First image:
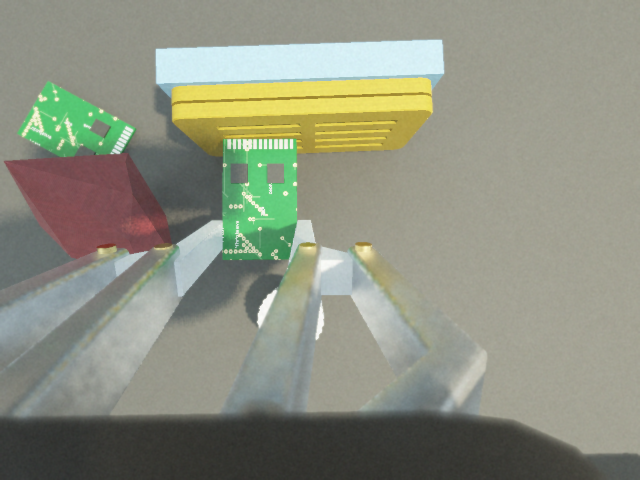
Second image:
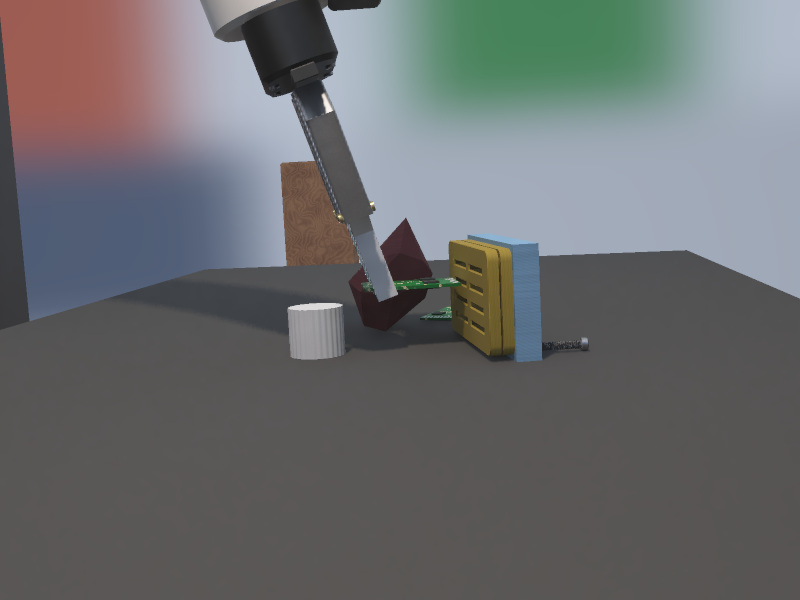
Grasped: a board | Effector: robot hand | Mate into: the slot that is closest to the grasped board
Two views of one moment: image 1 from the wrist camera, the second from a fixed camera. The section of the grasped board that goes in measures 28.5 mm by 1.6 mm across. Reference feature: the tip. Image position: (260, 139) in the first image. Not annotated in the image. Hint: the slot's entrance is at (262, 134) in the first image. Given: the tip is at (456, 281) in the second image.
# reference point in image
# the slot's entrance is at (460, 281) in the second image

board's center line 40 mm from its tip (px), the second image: (376, 286)
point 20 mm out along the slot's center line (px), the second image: (420, 284)
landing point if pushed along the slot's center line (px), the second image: (459, 281)
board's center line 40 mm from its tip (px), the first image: (260, 241)
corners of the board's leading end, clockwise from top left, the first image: (222, 138), (296, 138), (296, 139), (223, 140)
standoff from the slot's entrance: 0.0017 m
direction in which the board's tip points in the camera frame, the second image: [0.99, -0.06, 0.10]
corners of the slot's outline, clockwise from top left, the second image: (454, 277), (466, 282), (466, 286), (454, 280)

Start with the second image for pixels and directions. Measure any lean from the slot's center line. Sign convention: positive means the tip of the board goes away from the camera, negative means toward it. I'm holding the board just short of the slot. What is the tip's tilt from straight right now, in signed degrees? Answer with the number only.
-2

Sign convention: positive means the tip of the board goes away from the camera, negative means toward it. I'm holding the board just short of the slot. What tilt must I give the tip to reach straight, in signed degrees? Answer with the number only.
2

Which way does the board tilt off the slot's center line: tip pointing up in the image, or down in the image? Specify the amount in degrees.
0 degrees
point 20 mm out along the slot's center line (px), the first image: (264, 185)
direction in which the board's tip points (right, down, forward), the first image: [-0.01, -1.00, 0.04]
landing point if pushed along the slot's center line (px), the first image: (259, 135)
